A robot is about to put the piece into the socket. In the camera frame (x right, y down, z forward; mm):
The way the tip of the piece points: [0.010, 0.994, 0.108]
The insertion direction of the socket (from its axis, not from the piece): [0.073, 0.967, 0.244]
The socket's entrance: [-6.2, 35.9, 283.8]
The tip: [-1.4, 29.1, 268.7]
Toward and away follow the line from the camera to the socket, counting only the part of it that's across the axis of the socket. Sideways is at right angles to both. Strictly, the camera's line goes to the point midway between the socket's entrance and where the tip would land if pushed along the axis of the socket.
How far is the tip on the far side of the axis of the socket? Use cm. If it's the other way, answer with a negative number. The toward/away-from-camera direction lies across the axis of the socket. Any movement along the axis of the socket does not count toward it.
-1.32
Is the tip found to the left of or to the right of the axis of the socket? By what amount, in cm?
Right, 0.50 cm
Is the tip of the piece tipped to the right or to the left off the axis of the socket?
Left
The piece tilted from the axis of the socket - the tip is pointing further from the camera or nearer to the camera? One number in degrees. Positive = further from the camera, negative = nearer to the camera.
-7.8
